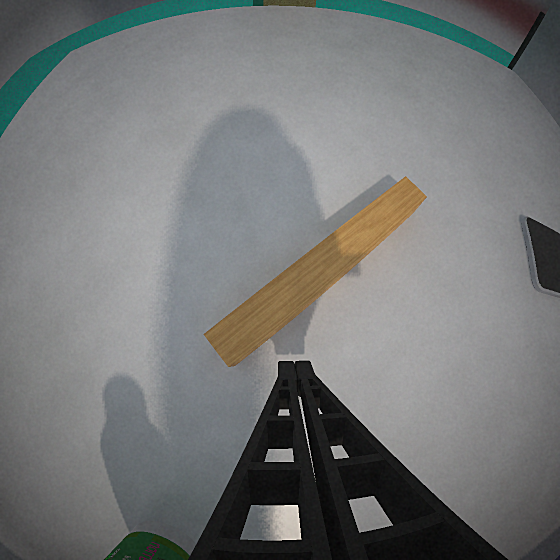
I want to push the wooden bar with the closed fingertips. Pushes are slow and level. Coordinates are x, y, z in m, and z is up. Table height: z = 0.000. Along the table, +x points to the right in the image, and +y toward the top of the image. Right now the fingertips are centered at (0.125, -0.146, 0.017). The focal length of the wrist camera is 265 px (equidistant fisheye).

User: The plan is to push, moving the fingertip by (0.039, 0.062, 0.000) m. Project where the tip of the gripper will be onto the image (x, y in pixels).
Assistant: (360, 254)

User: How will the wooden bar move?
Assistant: It slides along with almost no turn.

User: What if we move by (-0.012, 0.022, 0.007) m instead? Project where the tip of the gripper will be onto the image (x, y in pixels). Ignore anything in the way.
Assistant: (269, 324)

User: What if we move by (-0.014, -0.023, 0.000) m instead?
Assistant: (266, 413)
